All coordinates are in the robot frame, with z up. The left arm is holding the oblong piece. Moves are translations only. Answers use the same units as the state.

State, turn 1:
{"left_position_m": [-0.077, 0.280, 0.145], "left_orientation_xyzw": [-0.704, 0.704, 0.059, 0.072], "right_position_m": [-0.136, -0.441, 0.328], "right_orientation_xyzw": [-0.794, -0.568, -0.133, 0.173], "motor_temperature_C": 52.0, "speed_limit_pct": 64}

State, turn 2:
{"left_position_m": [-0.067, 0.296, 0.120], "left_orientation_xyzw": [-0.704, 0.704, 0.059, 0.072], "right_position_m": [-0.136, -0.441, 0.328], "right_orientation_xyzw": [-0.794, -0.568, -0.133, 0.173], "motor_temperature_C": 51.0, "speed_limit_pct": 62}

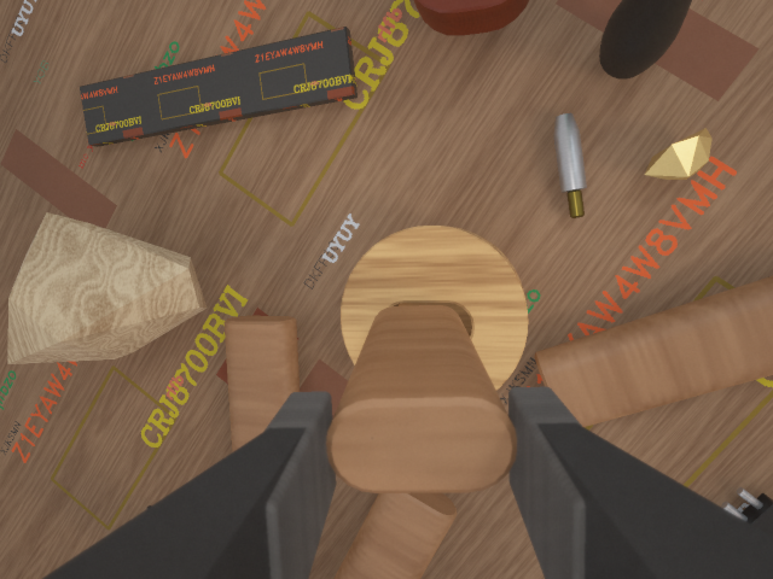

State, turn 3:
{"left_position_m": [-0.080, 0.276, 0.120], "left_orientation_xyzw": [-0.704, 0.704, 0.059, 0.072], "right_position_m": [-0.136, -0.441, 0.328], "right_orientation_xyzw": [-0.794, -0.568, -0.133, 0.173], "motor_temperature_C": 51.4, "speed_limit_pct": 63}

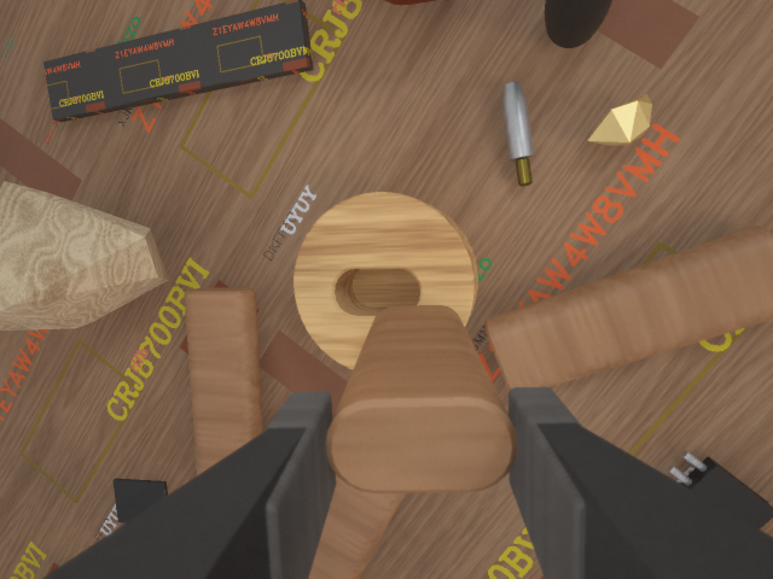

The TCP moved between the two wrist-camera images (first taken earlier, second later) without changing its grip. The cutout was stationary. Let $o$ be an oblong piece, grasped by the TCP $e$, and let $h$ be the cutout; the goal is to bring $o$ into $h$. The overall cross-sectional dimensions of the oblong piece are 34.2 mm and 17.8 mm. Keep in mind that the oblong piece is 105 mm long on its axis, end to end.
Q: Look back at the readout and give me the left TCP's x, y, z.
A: [-0.080, 0.276, 0.120]
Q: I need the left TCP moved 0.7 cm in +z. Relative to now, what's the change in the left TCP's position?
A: [0.000, 0.000, 0.007]
